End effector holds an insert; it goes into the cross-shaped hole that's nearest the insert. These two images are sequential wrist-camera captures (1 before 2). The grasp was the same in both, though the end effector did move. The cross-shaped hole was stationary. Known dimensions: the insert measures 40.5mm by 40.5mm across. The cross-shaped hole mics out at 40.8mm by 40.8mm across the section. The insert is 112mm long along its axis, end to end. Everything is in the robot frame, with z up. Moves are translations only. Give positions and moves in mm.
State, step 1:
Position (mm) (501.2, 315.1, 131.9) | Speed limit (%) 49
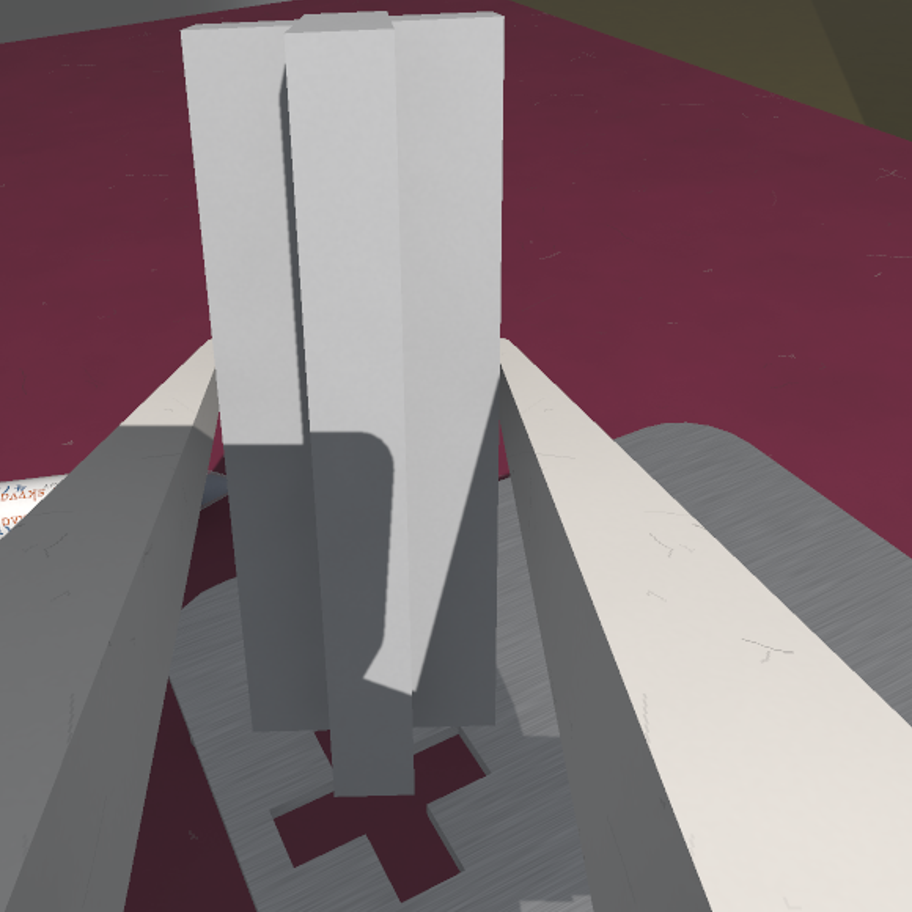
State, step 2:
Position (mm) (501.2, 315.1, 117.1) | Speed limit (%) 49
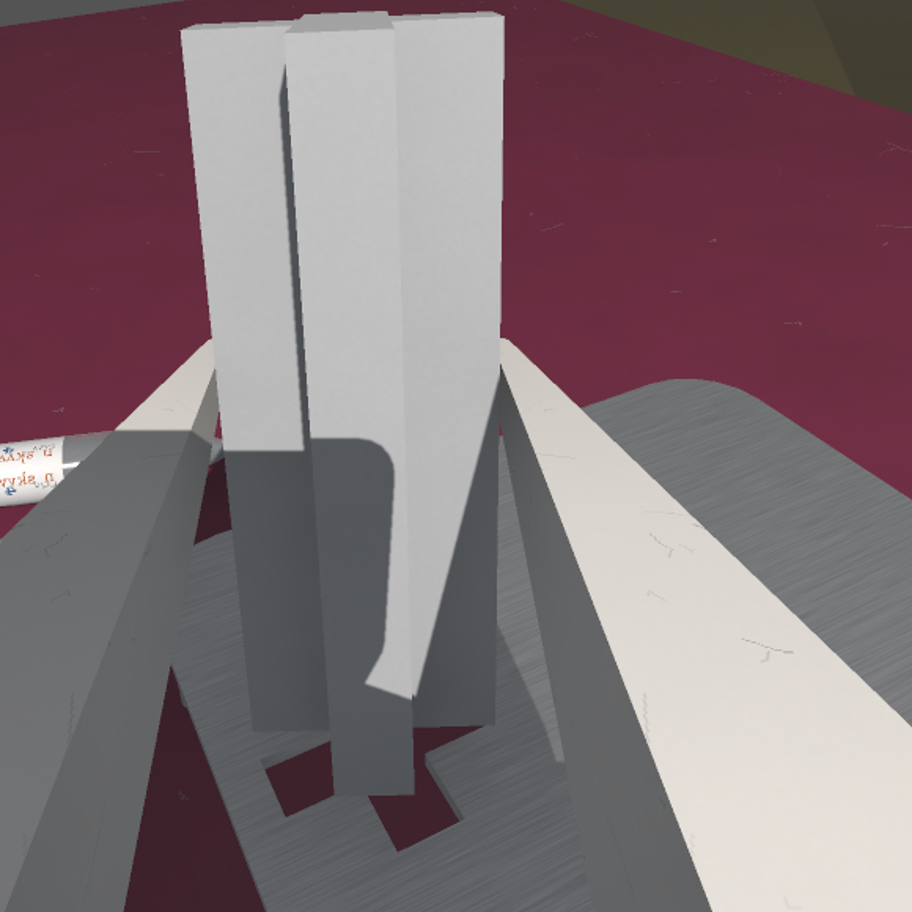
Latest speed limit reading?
49%
